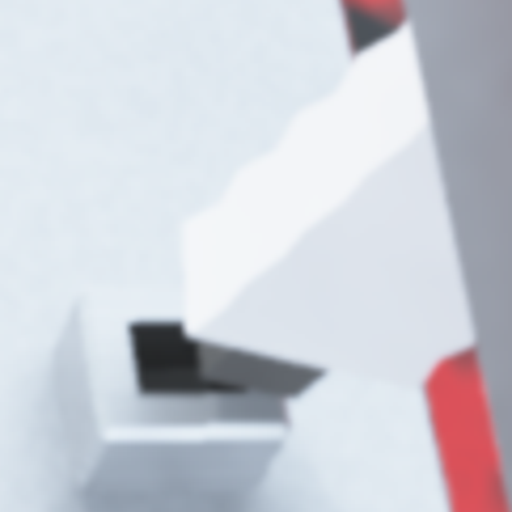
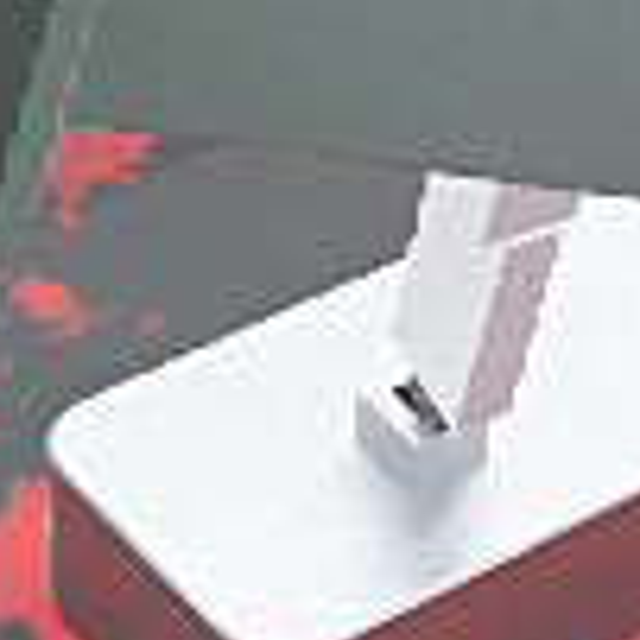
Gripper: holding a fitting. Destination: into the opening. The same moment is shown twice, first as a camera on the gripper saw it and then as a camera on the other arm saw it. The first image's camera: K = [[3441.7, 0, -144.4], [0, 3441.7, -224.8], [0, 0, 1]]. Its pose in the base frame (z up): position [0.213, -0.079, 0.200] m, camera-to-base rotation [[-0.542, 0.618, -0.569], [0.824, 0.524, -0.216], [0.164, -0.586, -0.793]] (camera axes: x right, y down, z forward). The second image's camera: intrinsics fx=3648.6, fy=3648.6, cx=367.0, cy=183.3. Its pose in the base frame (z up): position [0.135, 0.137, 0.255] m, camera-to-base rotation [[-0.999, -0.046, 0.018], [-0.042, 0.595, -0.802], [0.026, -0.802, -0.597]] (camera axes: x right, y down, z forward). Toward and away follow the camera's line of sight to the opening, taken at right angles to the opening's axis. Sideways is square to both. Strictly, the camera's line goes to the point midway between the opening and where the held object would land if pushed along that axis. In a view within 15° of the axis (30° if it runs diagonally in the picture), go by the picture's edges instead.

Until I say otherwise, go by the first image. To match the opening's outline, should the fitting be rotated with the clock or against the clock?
against

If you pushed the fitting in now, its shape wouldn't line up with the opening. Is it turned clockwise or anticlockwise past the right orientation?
It's turned clockwise past it.
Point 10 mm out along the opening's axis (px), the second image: (428, 299)
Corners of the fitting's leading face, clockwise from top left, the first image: (195, 308), (290, 331), (294, 401), (198, 378)
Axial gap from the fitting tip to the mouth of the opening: 0.7 mm
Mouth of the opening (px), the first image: (186, 357)
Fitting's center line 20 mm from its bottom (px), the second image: (484, 247)
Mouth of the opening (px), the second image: (423, 398)
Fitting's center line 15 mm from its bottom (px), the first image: (425, 197)
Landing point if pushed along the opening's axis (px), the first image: (240, 362)
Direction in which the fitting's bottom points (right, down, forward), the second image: [-0.15, 0.65, 0.74]

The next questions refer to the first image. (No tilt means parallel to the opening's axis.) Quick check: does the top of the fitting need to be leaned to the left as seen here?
Yes.
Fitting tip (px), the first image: (245, 355)
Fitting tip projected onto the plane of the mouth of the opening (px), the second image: (438, 415)
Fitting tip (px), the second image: (439, 408)

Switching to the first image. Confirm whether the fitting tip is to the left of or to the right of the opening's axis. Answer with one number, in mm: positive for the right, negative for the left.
2.2

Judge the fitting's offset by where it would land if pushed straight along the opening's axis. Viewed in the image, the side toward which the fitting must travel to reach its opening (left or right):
Left
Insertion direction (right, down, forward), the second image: [-0.03, 0.80, 0.60]
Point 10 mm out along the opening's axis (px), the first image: (244, 247)

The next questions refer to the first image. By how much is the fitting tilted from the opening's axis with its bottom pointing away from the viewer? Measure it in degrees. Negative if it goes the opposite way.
-7

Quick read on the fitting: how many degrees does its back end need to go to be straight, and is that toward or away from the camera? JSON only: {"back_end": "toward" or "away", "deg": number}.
{"back_end": "toward", "deg": 7}
